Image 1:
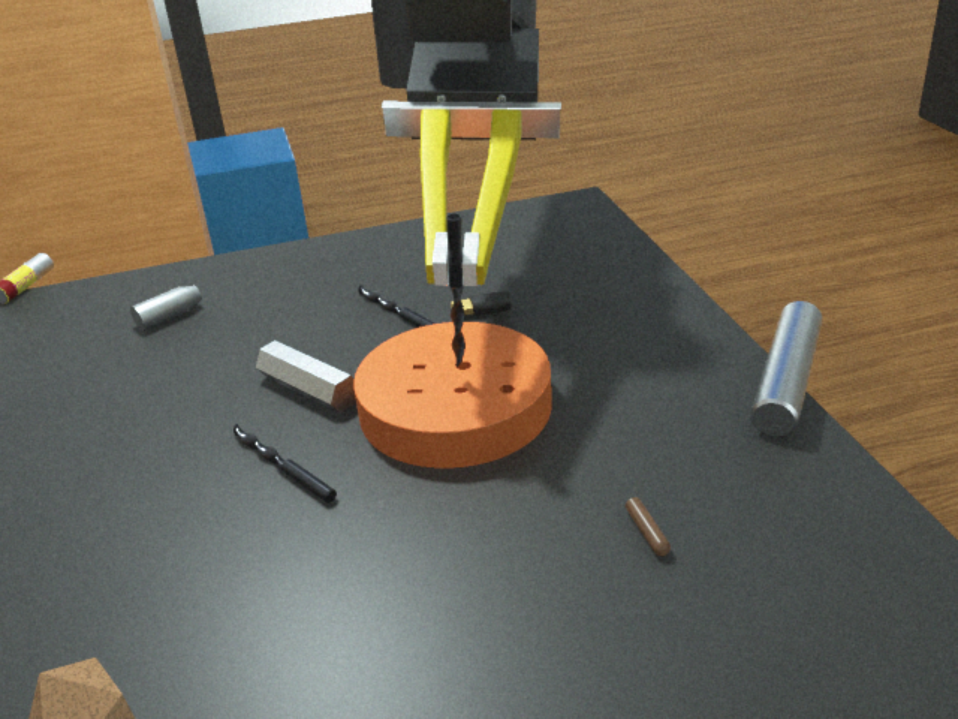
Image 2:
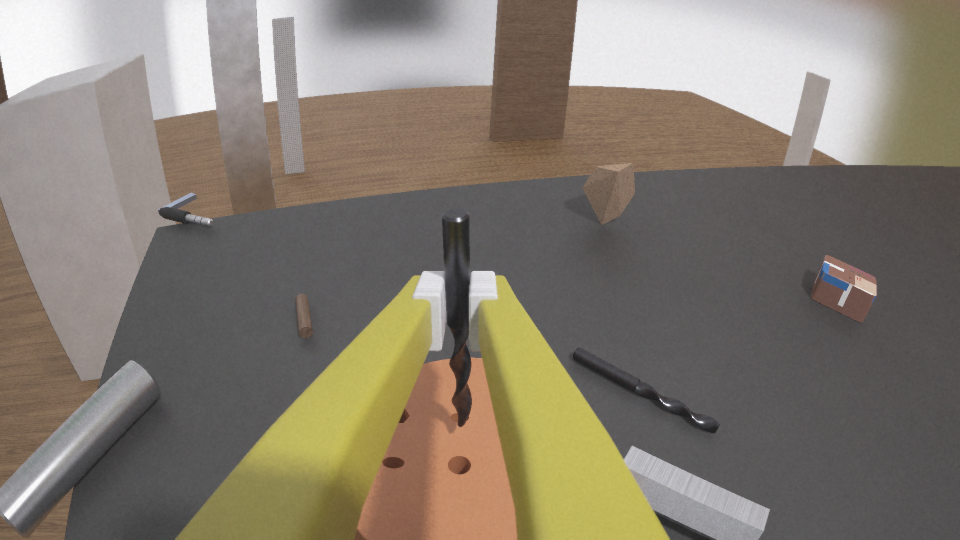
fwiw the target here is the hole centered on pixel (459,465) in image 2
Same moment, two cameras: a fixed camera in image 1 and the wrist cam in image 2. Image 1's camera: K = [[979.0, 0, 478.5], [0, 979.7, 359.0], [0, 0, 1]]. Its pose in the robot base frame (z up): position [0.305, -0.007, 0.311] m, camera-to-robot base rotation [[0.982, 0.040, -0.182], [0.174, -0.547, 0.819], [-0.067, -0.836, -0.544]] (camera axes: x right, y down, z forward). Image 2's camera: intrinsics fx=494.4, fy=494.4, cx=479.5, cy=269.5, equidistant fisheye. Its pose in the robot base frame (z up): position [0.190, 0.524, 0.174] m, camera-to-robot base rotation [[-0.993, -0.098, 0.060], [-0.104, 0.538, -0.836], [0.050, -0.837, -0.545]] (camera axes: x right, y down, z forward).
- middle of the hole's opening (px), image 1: [463, 365]
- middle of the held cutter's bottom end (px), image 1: [458, 362]
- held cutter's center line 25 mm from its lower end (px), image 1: [457, 321]
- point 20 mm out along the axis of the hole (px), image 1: [460, 333]
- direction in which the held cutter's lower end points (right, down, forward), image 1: [0.02, 0.84, 0.55]
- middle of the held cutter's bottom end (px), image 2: [462, 419]
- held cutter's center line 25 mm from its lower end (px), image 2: [460, 372]
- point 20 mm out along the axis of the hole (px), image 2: [460, 431]
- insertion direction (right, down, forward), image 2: [-0.05, 0.84, 0.54]
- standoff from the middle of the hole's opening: 10.4 mm
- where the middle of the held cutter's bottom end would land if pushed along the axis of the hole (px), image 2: [461, 436]
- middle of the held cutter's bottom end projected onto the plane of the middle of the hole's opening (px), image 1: [460, 379]

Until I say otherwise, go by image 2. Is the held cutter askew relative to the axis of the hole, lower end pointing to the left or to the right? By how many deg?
2.9 deg right

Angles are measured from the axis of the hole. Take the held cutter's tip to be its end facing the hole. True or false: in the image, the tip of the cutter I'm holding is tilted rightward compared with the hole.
True

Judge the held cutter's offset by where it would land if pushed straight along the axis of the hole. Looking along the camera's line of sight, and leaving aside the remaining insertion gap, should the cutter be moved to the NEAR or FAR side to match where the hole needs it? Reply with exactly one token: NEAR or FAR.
NEAR

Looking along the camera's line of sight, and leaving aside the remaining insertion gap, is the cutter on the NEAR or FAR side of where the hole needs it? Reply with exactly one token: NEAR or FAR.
FAR

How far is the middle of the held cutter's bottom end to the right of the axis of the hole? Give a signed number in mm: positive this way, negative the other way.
0.4

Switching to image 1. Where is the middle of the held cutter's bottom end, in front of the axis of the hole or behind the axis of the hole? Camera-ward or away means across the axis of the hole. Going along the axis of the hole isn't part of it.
in front
